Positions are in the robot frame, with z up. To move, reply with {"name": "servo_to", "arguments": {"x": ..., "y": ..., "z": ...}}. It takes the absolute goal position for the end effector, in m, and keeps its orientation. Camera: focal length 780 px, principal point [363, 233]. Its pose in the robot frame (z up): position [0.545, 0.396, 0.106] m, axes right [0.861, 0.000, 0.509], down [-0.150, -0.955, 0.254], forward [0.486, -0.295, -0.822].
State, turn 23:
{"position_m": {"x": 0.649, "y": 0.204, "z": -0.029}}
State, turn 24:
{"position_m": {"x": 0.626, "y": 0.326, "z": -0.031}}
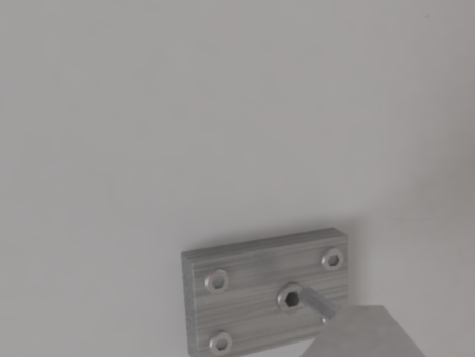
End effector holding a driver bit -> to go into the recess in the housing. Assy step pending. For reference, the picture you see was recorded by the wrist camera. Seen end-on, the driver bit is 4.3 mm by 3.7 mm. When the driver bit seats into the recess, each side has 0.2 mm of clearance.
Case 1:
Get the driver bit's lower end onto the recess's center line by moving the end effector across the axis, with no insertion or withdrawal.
{"name": "servo_to", "arguments": {"x": 0.627, "y": 0.321, "z": -0.031}}
